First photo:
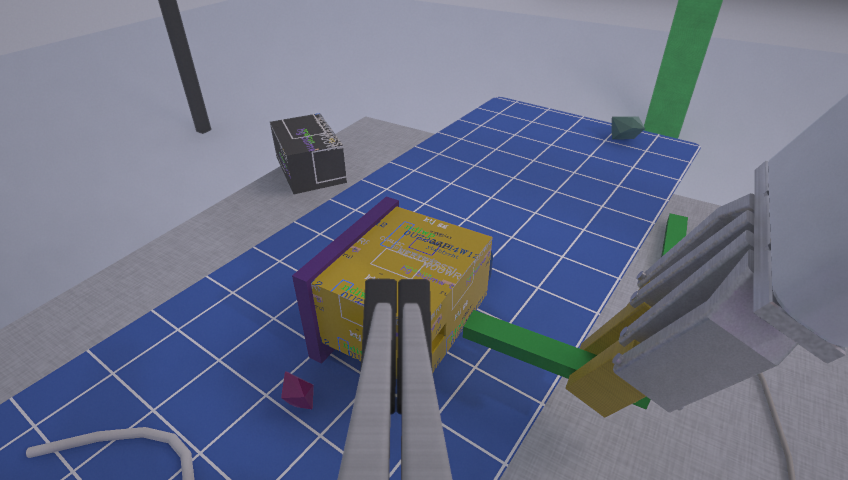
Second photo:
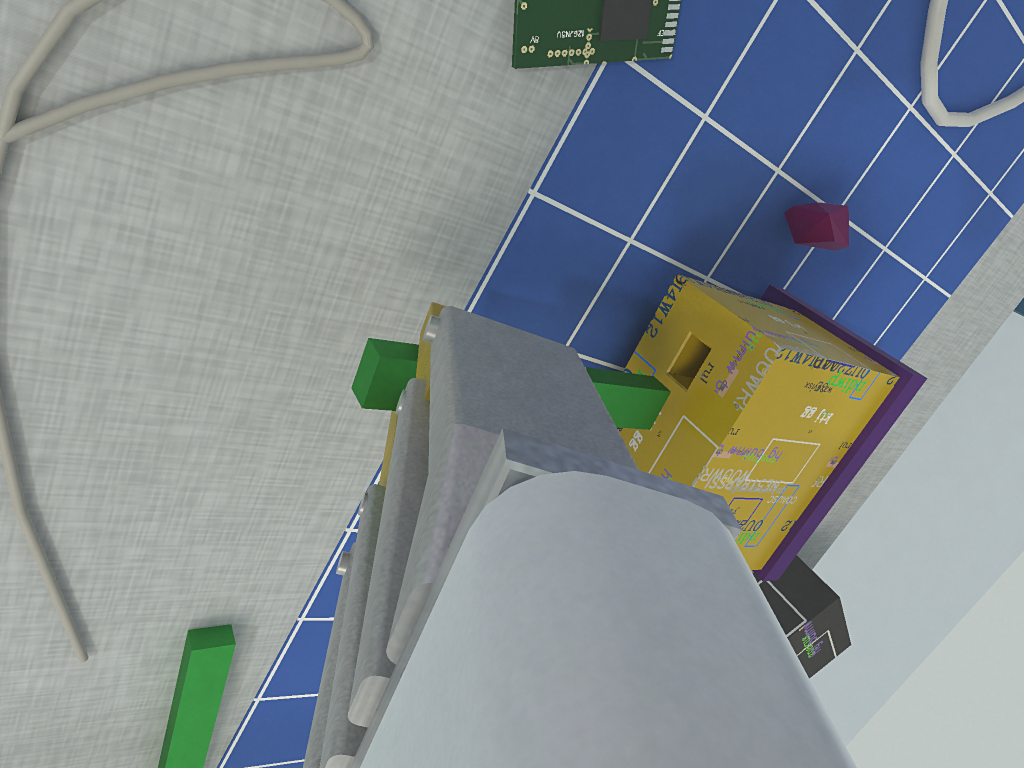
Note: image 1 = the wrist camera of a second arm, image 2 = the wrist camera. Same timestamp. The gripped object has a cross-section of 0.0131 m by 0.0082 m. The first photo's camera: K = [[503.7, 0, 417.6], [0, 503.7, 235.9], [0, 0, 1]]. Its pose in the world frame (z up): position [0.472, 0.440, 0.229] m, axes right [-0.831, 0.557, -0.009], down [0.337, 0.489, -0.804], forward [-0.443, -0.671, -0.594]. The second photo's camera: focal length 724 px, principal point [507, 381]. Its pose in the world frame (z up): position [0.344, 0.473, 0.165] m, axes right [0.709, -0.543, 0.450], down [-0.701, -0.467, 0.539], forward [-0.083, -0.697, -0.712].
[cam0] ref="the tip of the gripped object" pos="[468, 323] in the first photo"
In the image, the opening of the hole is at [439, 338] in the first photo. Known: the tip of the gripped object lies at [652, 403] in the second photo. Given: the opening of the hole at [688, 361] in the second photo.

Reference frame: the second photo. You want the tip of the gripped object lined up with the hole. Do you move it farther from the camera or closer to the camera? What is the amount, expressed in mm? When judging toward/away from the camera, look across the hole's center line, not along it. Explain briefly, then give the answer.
The second photo: tip at [652, 403], hole at [688, 361]
The first photo: tip at [468, 323], hole at [439, 338]
Let g be the gap along the axis, d the offset away from the second photo's camera, and s the offset downward in the second photo
s ≈ 13.7 mm
In the second photo it looks 7.3 mm out along the axis: 0.65 g + 0.76 d - 0.04 s = 7.3
In the first photo it looks 10.8 mm out along the axis: 0.95 g + 0.3 d + 0.07 s = 10.8
Solving: g = 9.7 mm, d = 2.0 mm
Answer: 2.0 mm closer
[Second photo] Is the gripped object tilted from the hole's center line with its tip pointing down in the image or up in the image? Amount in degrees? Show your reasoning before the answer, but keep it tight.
Tip at [652, 403]
50 mm back along its center line: [510, 388]
If it were straight, that would be at [513, 383]
The difference has a component of 5.8 px down in the image
At about 4.05 px/mm, that's 5.8 / 4.05 = 1.4 mm
Its back end leans asin(1.4 / 50) = 2° that way, so its tip points up in the image
Answer: 2° up
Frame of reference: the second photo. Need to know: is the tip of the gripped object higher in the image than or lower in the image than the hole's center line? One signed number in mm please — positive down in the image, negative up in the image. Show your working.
Tip at [652, 403], hole at [688, 361]
Gap along the axis ≈ 9.6 mm
Pushed straight in, it lands at [674, 406]
Its miss has a component of 46.6 px down in the image
Scale that way ≈ 3.41 px/mm
Offset = 46.6 / 3.41 = 13.7 mm
Answer: +13.7
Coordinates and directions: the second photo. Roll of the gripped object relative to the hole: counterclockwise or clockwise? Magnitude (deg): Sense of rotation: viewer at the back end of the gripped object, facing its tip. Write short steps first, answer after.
Across its tip, its midline runs from [642, 421] to [662, 383]
Matched to the hole, that would run from [641, 421] to [662, 383]
So it's rolled about 0°
Answer: 0°
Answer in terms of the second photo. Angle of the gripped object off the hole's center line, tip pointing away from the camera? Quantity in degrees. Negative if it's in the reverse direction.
-1
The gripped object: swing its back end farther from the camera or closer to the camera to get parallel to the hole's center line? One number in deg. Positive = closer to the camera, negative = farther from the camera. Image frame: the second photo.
+1
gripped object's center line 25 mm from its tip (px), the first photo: [514, 341]
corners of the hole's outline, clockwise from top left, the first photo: [445, 323], [445, 335], [432, 353], [432, 341]
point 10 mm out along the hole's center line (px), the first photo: [456, 346]
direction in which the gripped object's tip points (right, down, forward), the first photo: [-0.88, -0.28, 0.38]
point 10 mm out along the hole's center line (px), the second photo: [665, 356]
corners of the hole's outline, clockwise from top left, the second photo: [690, 333], [710, 348], [685, 389], [667, 373]
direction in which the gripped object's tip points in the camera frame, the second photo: [0.82, 0.09, 0.57]
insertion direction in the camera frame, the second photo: [0.80, 0.12, 0.59]
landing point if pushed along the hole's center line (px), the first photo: [451, 316]
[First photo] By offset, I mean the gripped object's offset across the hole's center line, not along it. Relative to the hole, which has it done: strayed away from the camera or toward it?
away
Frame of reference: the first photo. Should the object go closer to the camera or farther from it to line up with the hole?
Closer
